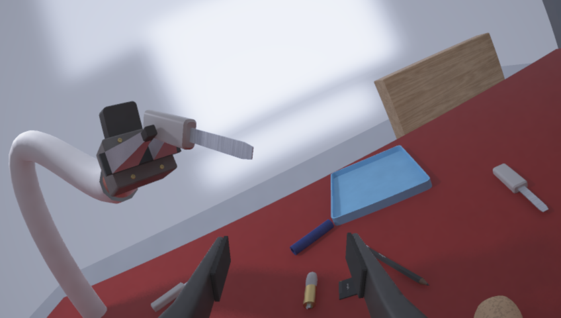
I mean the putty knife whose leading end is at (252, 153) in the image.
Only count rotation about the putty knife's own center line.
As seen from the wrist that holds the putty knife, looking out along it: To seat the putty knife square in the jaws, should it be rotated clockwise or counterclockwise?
clockwise
